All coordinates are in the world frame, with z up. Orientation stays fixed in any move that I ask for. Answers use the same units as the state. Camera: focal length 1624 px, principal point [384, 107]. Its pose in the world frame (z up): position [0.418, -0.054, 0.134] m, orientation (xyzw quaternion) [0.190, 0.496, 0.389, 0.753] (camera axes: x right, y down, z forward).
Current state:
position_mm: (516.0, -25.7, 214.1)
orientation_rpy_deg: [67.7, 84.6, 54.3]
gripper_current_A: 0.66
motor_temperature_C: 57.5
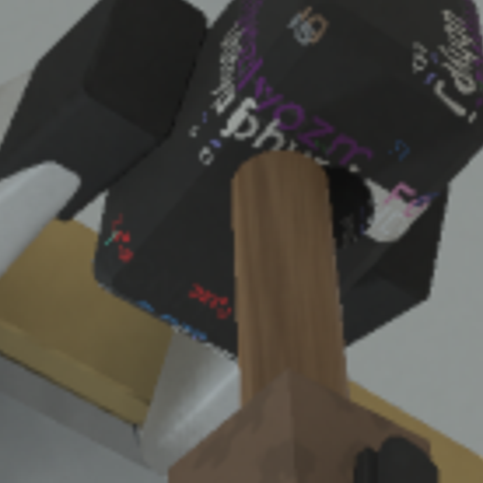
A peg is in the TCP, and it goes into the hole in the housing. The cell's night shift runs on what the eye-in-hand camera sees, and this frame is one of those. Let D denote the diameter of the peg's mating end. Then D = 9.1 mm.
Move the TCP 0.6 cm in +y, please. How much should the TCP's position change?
(0.0, 6.0, 0.0)
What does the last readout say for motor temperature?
57.5 C
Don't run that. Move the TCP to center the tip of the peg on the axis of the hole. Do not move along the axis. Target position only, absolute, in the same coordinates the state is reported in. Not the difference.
(517.6, -20.1, 214.9)
